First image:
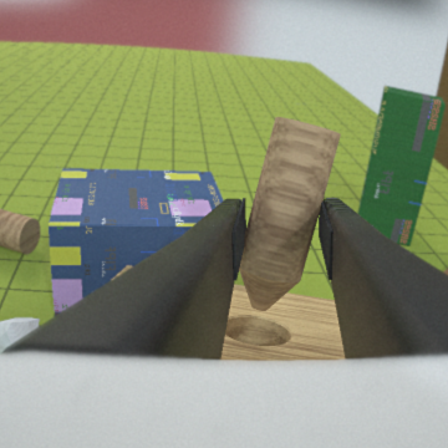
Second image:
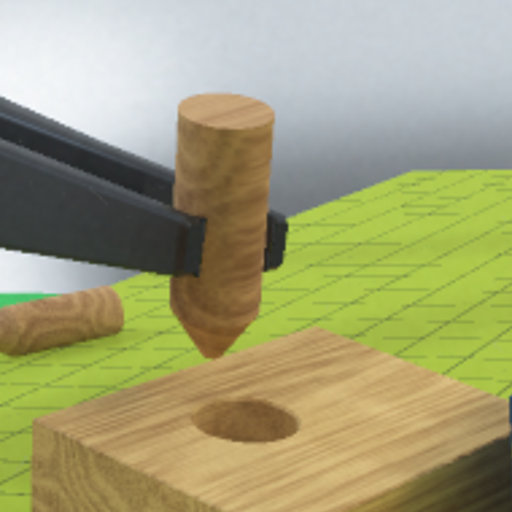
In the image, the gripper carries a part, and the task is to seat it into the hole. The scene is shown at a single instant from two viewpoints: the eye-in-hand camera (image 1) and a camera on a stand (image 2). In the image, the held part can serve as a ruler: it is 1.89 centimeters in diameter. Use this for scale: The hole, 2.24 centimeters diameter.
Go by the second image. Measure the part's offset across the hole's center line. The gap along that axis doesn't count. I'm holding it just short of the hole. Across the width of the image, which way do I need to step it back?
To the right.
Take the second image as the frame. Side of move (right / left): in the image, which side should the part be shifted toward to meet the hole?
Right
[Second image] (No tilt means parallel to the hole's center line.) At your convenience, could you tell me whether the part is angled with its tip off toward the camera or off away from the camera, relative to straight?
Away
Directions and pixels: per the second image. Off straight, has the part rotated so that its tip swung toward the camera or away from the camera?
Away from the camera
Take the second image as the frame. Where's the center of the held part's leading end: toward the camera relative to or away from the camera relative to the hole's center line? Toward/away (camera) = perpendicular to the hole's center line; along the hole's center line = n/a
away
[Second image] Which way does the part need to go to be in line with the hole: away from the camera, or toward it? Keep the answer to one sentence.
It needs to go toward the camera.
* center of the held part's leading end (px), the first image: (259, 308)
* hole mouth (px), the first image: (256, 329)
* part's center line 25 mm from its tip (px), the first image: (281, 226)
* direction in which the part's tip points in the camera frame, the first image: [-0.26, 0.96, 0.13]
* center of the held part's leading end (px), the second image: (212, 353)
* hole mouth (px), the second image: (245, 419)
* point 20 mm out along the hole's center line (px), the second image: (252, 331)
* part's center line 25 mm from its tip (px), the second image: (218, 246)
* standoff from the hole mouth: 11.5 mm
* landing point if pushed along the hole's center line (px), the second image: (208, 403)
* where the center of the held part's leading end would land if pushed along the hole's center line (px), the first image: (253, 343)
